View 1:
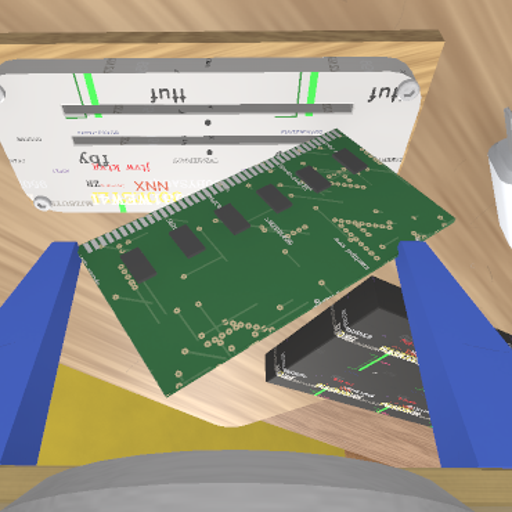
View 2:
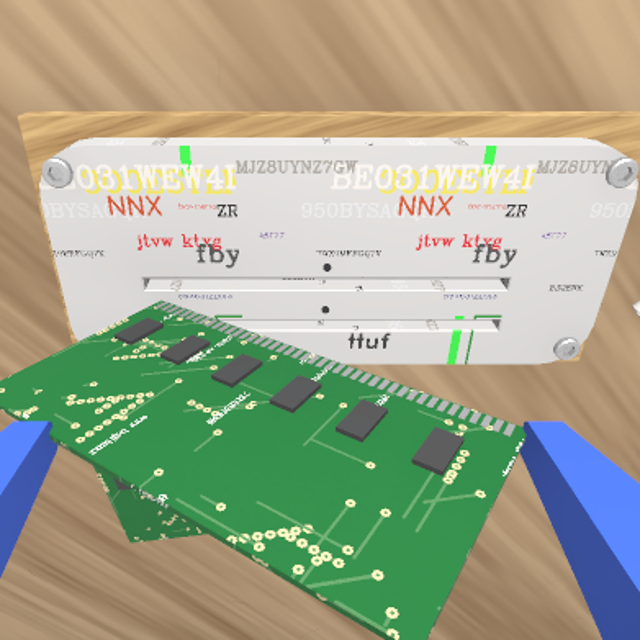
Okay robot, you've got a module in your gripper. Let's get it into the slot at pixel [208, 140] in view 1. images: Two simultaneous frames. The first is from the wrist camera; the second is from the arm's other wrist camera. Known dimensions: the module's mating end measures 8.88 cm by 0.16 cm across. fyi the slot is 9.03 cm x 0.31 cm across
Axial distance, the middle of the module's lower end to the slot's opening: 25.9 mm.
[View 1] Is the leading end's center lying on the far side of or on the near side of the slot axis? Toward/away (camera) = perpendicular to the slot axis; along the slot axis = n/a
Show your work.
View 1: leading end at (219, 183), slot at (208, 140)
View 2: leading end at (312, 356), slot at (326, 284)
Let g be the gap along the axis, d the offset away from view 1's camera, and s the offset to the right in view 1
s ≈ 3.9 mm
In view 1 it looks 11.6 mm out along the axis: 0.59 g + 0.8 d - 0.02 s = 11.6
In view 2 it looks 14.5 mm out along the axis: 0.43 g - 0.88 d - 0.21 s = 14.5
Solving: g = 26.1 mm, d = -4.7 mm
Final answer: Near side

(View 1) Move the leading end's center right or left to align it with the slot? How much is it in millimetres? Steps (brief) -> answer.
Leading end at (219, 183), slot at (208, 140)
Gap along the axis ≈ 25.9 mm
Pushed straight in, it lands at (221, 129)
Its miss has a component of 11.9 px right
Scale that way ≈ 3.06 px/mm
Offset = 11.9 / 3.06 = 3.9 mm
Final answer: 3.9 mm left

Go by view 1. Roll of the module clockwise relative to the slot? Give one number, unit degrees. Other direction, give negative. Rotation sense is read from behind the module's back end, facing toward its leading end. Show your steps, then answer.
Across its leading end, its midline runs from (83, 245) to (330, 132)
Matched to the slot, that would run from (83, 245) to (330, 132)
So it's rolled about 0°
Final answer: 0

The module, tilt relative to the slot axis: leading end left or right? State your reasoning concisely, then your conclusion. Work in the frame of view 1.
Leading end at (219, 183)
30 mm back along its center line: (282, 248)
If it were straight, that would be at (216, 263)
The difference has a component of 66.4 px right
At about 3.93 px/mm, that's 66.4 / 3.93 = 16.9 mm
Its back end leans asin(16.9 / 30) = 34° that way, so its leading end points left
Final answer: Left
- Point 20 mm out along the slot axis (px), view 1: (206, 180)
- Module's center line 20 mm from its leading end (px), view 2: (255, 402)
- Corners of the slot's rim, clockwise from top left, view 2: (146, 279), (506, 279), (504, 290), (148, 290)
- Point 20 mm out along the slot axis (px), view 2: (331, 324)
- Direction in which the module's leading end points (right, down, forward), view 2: [0.56, -0.43, 0.71]
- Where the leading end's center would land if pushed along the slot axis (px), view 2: (308, 300)

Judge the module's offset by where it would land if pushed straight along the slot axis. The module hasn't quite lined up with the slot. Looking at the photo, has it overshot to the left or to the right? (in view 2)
It has overshot to the left.

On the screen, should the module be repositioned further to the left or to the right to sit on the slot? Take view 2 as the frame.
It should be repositioned further to the right.
